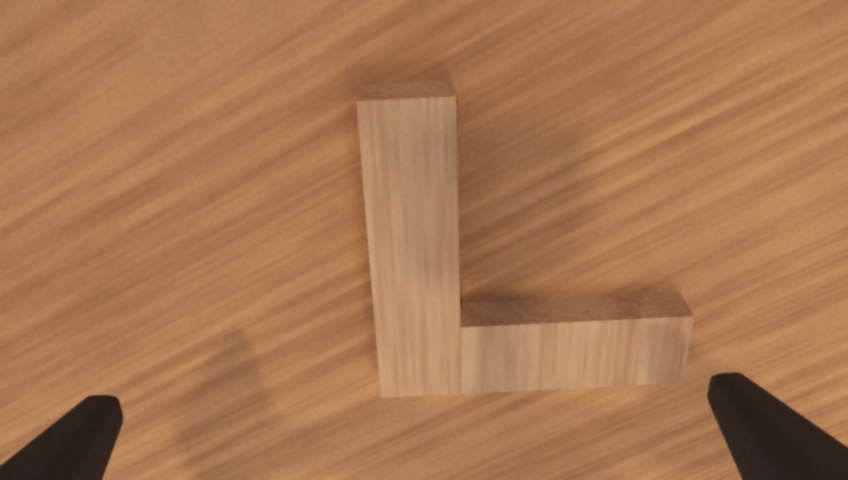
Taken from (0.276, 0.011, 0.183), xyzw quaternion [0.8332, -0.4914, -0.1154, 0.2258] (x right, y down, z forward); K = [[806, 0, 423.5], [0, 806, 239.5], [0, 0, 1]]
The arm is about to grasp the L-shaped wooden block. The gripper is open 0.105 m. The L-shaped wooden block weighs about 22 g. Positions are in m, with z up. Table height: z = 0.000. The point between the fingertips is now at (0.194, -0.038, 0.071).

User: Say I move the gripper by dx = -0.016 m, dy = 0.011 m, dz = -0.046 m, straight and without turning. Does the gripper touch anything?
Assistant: No.

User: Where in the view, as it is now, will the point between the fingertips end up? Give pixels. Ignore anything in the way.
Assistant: (335, 297)

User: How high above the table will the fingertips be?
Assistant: 0.025 m

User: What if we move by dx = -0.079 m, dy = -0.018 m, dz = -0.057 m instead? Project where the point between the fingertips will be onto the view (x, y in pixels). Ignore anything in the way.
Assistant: (334, 478)

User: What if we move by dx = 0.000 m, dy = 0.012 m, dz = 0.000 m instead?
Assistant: (355, 372)

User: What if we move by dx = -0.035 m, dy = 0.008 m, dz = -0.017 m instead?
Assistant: (301, 445)
